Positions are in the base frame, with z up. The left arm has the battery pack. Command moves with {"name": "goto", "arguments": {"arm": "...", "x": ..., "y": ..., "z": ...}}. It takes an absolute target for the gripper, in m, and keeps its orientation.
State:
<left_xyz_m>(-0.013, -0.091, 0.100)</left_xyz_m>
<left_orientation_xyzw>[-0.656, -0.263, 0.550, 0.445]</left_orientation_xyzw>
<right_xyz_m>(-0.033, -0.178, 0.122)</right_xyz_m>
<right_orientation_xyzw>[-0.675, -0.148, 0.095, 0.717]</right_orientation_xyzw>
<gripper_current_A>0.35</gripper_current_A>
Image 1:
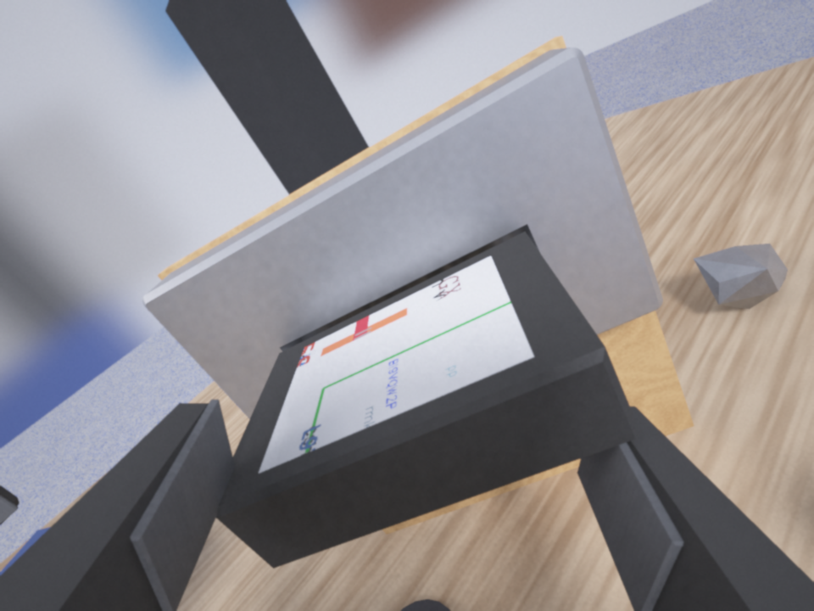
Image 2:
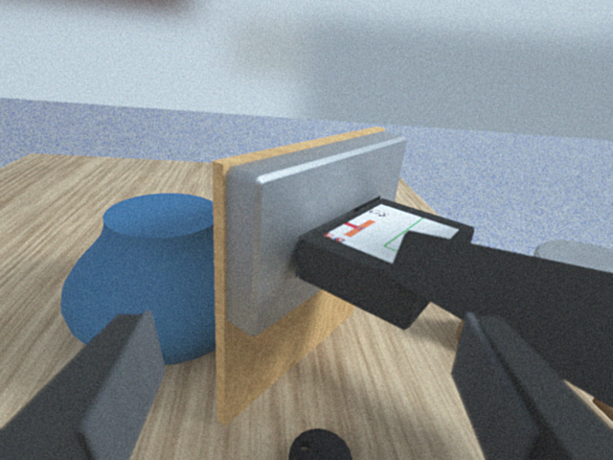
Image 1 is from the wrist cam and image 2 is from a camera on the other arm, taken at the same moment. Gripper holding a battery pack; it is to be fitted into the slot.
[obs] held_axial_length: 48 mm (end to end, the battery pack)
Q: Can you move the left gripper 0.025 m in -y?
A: {"name": "goto", "arguments": {"arm": "left", "x": -0.013, "y": -0.116, "z": 0.100}}
